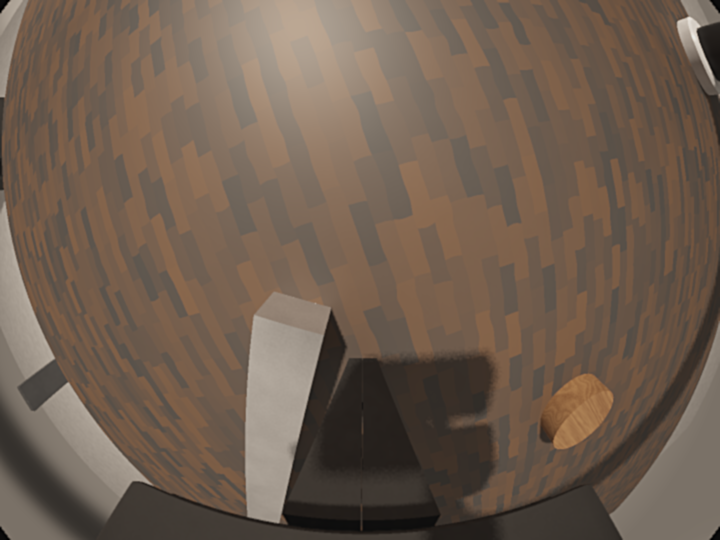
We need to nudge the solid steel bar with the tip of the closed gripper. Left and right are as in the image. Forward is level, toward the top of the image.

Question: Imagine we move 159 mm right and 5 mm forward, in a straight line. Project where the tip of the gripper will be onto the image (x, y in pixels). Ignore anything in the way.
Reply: (605, 338)

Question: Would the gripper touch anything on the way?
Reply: No.
